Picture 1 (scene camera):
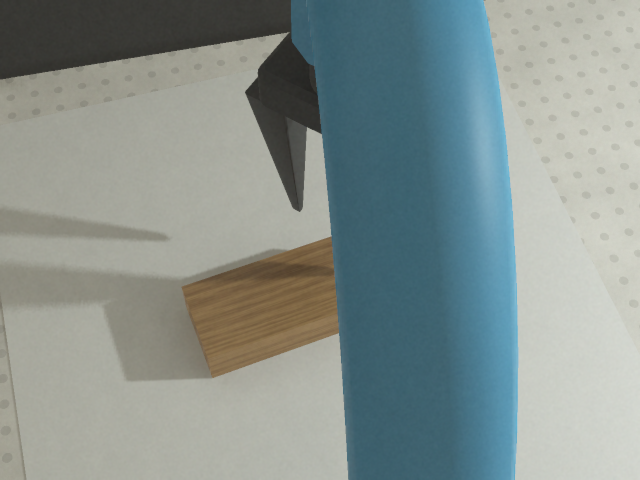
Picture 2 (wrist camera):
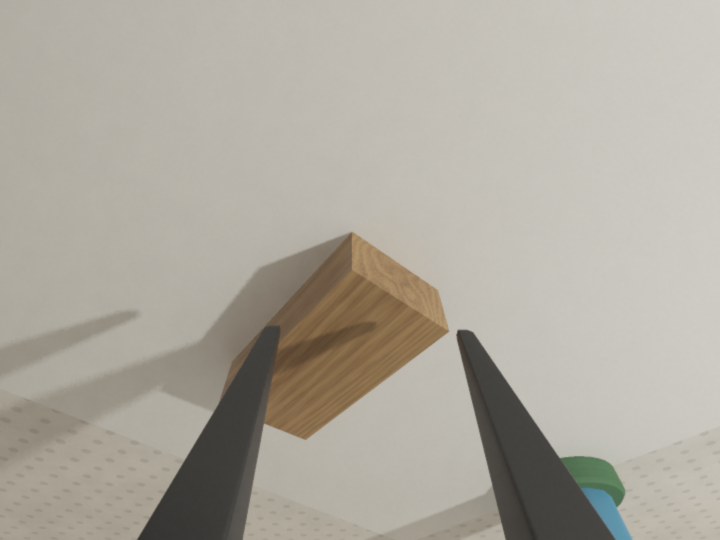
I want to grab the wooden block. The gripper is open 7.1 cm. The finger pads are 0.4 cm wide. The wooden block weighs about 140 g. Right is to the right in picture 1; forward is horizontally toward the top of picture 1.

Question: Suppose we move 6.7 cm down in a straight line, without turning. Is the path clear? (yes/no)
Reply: no
